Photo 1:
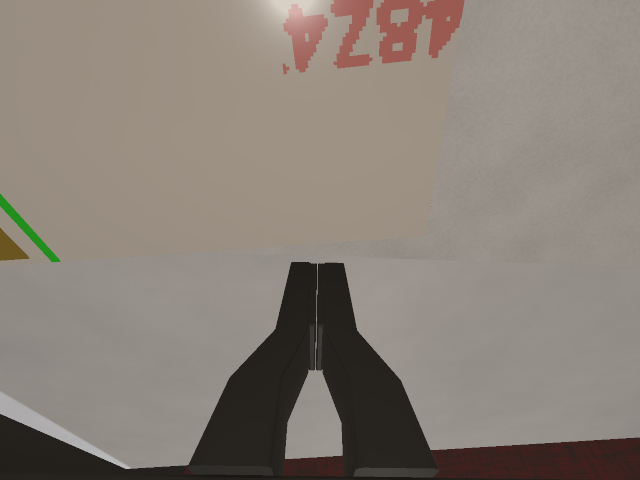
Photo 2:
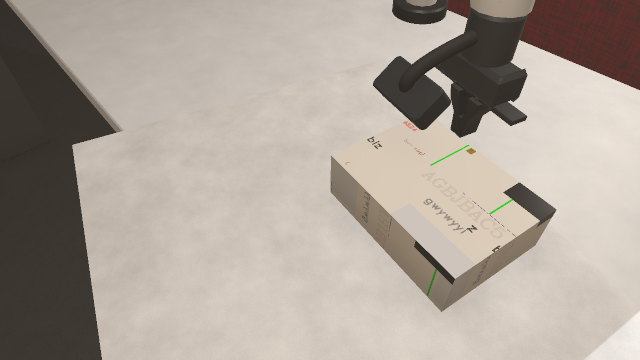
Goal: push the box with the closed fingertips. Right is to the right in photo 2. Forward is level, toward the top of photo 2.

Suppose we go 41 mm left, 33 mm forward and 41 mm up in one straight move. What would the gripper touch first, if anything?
Nothing
